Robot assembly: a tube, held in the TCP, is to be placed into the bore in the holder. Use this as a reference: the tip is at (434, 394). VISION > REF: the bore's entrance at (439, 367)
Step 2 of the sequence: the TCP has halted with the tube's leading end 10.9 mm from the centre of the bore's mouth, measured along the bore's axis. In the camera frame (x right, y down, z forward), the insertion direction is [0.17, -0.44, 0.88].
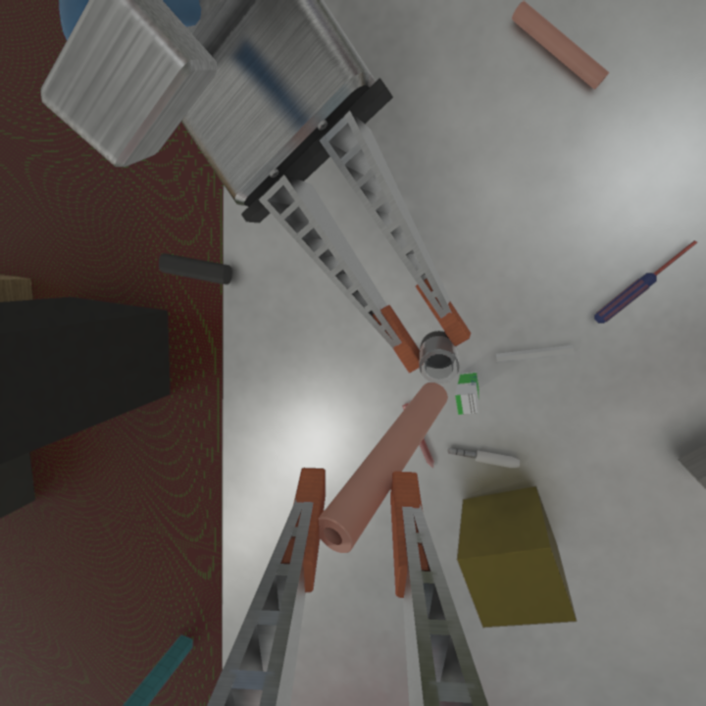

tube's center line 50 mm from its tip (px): (390, 455)
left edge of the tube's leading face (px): (420, 392)
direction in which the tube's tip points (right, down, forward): [0.49, -0.39, 0.78]
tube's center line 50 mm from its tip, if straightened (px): (434, 465)
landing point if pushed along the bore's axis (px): (433, 383)

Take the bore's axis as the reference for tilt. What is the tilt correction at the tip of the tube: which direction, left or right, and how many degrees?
Left, 20°

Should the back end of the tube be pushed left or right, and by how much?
Right, 20°

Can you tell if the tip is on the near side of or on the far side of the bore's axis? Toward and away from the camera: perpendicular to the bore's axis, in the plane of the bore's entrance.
far side

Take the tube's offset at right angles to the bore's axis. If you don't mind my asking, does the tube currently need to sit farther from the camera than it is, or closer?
closer
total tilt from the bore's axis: 20°
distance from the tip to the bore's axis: 9.6 mm
